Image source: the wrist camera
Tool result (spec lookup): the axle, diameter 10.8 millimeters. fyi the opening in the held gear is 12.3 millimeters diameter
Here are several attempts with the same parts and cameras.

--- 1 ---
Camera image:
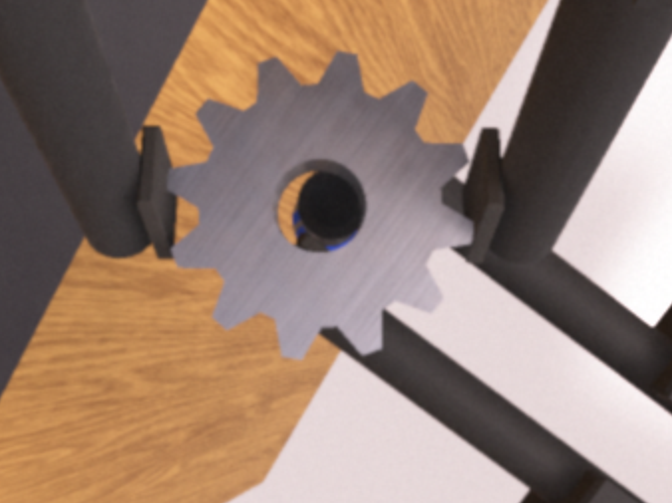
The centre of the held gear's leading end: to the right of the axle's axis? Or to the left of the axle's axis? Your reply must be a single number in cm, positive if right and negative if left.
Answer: -0.20

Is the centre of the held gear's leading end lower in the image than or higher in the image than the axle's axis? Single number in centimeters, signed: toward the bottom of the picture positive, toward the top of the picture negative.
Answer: +0.16

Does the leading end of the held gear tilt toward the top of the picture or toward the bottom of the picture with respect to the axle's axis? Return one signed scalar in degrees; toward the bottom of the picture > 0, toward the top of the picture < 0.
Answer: 0

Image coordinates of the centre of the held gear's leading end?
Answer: (319, 213)

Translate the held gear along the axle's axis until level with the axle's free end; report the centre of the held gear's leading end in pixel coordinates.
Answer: (319, 213)

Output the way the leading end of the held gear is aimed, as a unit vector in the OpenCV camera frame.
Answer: [0.03, -0.02, 1.00]

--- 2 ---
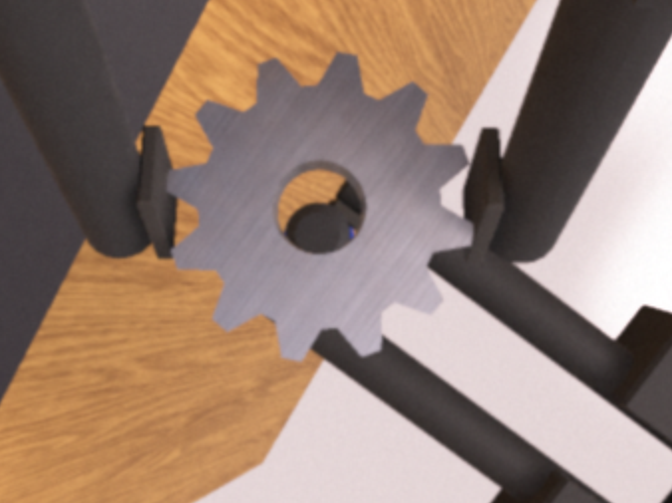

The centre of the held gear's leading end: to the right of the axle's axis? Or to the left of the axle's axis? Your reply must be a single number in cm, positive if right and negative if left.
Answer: +0.04

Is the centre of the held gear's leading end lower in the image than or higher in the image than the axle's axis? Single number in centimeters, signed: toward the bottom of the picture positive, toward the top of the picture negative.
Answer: -0.31

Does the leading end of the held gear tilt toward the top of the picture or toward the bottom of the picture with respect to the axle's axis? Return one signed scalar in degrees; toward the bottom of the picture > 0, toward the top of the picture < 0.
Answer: 0

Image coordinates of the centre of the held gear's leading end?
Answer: (319, 212)

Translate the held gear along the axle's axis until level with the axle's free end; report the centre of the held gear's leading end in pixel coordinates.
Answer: (319, 215)

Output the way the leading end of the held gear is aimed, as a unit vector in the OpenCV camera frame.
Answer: [0.03, -0.04, 1.00]

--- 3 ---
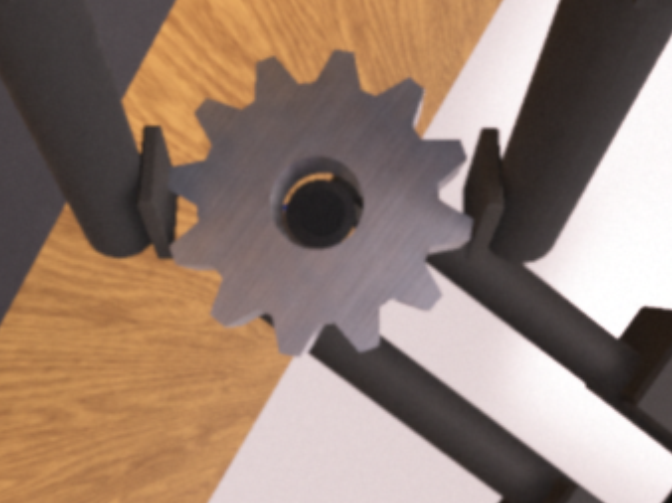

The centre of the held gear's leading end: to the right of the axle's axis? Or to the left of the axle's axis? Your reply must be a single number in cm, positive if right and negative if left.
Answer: 0.00

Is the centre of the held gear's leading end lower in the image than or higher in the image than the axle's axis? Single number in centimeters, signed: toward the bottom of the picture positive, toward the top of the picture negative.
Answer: +0.07

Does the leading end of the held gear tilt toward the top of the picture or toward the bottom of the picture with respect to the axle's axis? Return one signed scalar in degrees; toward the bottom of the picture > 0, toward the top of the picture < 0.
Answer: 0

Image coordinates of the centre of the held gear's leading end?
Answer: (323, 215)

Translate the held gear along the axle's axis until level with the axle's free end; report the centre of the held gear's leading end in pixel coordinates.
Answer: (321, 217)

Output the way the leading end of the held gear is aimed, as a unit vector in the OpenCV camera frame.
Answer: [0.09, 0.02, 1.00]

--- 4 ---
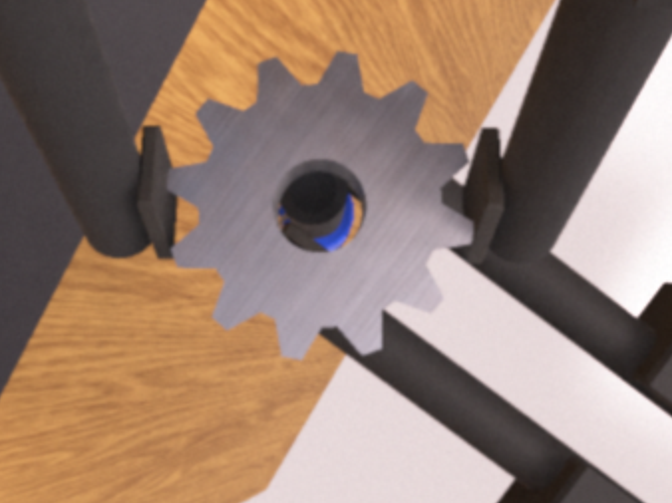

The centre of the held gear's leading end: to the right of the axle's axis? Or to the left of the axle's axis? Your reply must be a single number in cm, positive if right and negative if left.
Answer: +0.11

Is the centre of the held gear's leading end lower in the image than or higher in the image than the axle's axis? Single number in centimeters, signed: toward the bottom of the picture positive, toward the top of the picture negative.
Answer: +0.39

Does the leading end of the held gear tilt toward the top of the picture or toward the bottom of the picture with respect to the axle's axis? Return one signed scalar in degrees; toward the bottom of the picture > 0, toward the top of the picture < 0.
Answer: -1

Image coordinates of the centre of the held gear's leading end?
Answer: (319, 213)

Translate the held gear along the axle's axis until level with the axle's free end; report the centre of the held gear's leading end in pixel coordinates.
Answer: (319, 214)

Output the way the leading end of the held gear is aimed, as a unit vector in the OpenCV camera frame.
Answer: [0.03, -0.02, 1.00]

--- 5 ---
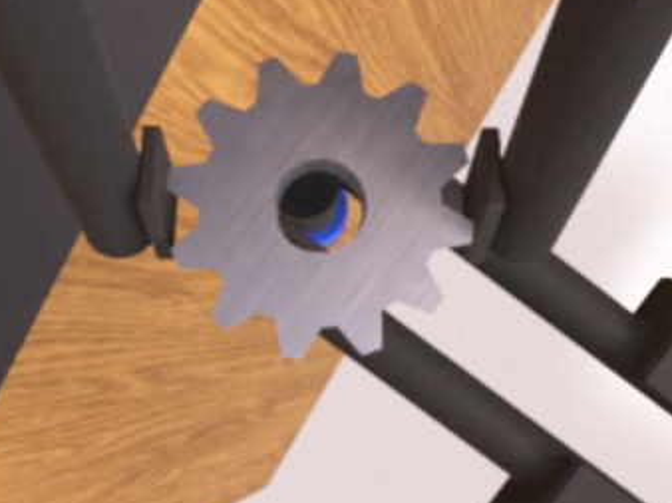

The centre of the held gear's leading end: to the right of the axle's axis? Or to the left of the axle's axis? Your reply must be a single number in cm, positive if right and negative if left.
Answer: +0.24

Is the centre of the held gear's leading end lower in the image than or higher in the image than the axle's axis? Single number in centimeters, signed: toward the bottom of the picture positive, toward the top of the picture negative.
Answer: +0.47

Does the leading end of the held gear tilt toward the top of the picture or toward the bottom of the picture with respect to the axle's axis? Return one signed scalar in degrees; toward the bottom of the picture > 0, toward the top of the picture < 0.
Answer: 0

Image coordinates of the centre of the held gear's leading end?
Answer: (319, 213)

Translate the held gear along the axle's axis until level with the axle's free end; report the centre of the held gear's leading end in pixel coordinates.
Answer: (319, 213)

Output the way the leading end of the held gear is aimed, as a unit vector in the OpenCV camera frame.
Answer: [0.03, -0.02, 1.00]

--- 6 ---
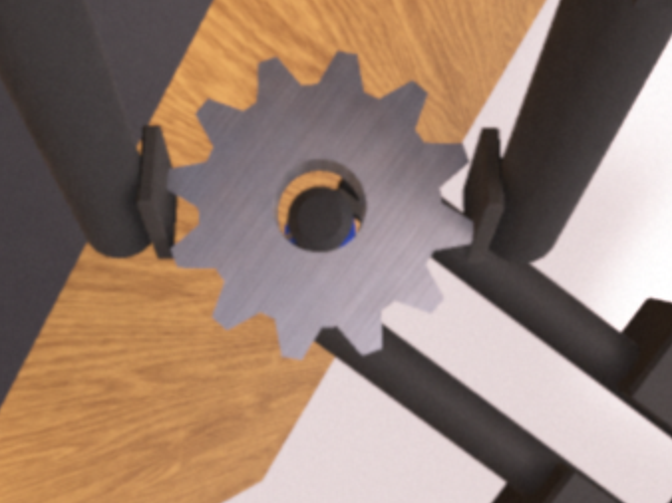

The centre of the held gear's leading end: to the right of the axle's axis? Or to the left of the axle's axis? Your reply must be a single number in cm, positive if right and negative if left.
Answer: 0.00

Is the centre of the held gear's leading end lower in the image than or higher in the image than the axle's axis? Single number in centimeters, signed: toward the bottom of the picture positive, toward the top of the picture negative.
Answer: 0.00

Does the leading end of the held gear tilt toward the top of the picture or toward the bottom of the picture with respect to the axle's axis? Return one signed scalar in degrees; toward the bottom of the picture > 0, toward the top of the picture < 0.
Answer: 0

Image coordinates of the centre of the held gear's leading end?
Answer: (319, 213)

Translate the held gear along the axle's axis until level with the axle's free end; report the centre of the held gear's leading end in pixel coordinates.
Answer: (319, 218)

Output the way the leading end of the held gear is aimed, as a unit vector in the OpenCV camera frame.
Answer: [0.03, -0.02, 1.00]

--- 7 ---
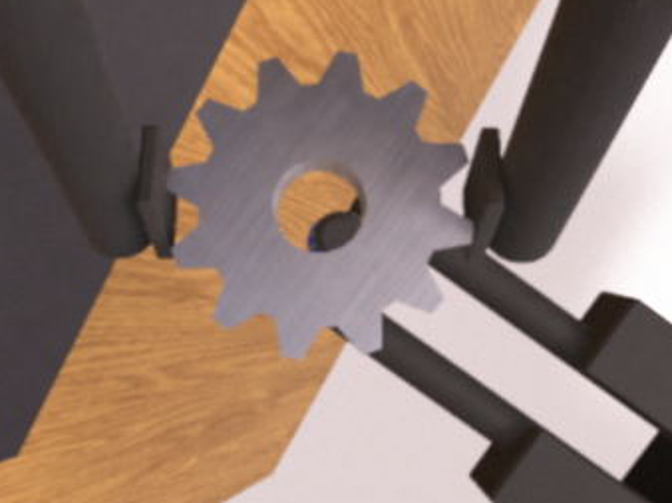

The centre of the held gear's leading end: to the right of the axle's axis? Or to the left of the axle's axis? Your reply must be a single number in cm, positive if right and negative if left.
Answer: -0.41

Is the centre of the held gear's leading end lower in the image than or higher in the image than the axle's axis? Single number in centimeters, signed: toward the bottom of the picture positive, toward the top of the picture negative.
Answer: -0.12

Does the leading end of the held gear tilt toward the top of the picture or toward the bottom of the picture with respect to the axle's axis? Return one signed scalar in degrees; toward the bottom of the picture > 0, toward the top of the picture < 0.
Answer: 0

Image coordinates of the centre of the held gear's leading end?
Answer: (319, 213)

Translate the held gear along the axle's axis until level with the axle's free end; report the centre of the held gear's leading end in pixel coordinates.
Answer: (320, 230)

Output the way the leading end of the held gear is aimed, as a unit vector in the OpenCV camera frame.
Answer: [0.03, -0.02, 1.00]

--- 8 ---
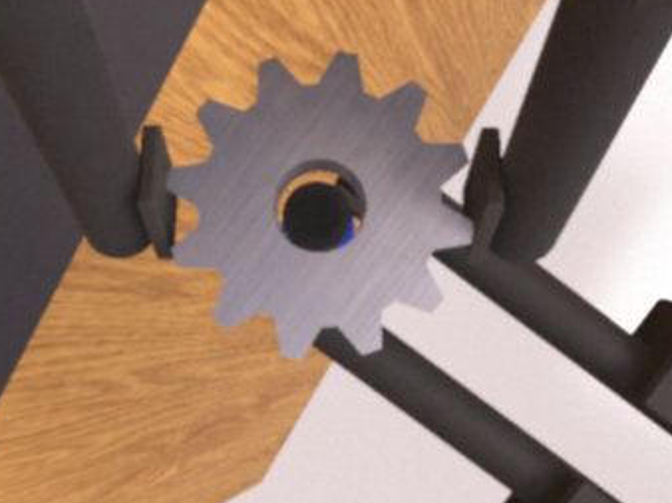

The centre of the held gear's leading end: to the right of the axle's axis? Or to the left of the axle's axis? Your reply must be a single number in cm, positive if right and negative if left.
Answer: +0.04

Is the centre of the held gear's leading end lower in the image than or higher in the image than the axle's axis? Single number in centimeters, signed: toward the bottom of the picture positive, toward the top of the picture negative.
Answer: 0.00

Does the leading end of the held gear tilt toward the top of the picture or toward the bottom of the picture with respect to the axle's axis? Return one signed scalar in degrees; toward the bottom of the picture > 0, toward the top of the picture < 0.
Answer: 0

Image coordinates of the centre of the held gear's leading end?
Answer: (319, 213)

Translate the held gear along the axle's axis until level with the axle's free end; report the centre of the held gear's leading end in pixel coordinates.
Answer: (319, 215)

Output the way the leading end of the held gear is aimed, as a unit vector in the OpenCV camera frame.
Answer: [0.03, -0.02, 1.00]
